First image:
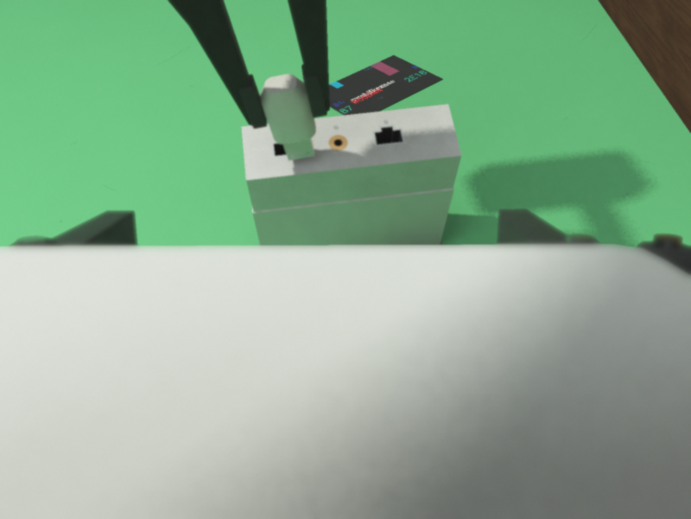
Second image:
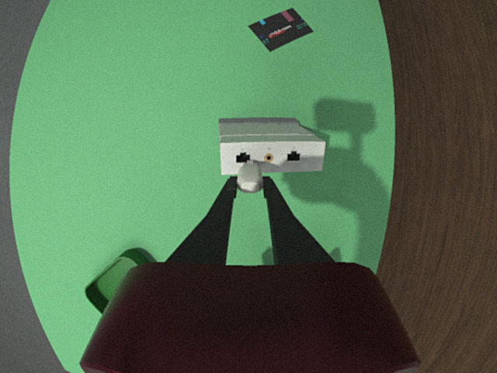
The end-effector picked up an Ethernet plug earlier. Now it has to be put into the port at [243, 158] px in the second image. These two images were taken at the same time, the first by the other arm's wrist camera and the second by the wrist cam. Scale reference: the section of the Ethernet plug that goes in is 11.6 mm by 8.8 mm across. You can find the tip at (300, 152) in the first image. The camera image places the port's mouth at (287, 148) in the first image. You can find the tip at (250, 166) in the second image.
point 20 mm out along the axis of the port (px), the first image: (283, 120)
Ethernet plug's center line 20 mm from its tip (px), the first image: (292, 123)
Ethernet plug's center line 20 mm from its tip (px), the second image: (250, 175)
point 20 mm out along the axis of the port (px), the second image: (245, 166)
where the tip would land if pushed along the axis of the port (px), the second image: (249, 164)
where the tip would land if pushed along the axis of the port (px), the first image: (301, 158)
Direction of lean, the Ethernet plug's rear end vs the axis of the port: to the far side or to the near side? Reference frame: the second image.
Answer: near side
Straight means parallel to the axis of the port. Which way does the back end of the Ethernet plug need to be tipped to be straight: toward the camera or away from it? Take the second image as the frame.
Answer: The back end needs to be tipped away from the camera.
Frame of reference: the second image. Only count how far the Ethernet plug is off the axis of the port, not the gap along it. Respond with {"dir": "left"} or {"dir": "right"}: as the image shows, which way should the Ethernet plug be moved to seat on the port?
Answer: {"dir": "left"}
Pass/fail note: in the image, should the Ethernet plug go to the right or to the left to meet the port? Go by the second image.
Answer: To the left
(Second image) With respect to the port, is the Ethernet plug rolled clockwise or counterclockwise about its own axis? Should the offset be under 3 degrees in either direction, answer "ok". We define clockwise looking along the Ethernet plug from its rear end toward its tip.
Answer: ok
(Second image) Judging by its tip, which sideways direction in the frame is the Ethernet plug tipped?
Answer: Right
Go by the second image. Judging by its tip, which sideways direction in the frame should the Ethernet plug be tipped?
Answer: Left
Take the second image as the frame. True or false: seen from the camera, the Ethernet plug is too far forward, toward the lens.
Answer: False
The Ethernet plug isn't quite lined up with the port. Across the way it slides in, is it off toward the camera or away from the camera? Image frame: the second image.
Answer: away
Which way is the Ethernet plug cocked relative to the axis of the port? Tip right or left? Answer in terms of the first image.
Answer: right
